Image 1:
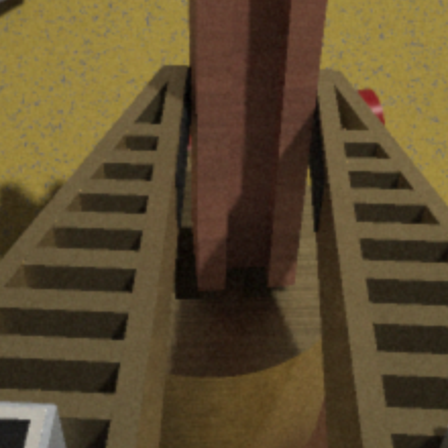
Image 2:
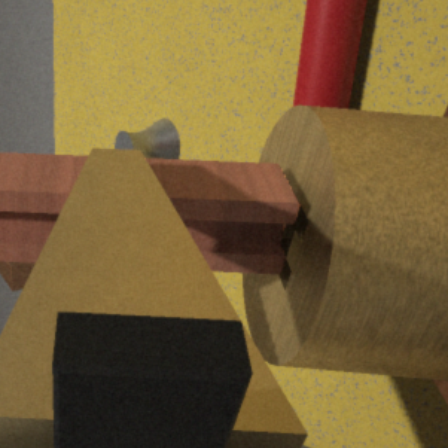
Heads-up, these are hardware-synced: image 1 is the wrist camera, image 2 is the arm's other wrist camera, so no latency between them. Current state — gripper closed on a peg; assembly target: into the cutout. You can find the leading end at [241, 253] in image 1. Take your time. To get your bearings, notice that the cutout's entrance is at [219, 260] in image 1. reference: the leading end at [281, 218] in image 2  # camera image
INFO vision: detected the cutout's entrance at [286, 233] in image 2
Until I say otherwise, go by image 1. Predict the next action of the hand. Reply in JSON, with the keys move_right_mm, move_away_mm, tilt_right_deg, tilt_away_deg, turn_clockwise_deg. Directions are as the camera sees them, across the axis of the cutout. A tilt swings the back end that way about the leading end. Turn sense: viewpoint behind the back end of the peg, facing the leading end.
{"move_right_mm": -4.9, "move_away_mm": -0.7, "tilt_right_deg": 2, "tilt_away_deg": 1, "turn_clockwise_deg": 0}
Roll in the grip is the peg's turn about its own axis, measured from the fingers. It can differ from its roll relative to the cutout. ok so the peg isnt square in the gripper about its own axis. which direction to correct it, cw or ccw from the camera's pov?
cw
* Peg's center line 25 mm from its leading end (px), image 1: [244, 177]
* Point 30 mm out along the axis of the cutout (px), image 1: [227, 169]
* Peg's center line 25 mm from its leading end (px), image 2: [189, 214]
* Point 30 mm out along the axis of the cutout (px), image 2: [178, 224]
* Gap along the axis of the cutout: 0.27 cm
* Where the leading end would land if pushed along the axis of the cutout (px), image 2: [291, 219]
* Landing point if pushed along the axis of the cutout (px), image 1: [240, 260]
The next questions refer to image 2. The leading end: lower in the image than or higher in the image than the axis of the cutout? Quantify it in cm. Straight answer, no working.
0.42 cm higher
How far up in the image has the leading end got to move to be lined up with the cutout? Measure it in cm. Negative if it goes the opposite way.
-0.42
